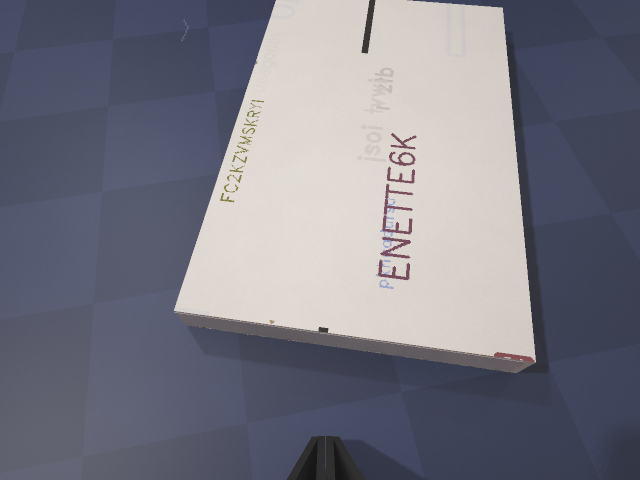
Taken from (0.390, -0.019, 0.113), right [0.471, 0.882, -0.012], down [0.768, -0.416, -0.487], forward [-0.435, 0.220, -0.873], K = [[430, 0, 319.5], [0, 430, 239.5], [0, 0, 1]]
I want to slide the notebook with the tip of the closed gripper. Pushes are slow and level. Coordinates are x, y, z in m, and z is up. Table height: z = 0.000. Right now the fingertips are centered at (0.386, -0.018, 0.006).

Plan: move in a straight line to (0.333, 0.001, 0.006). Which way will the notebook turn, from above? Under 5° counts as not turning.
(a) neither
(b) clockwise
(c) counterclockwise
b
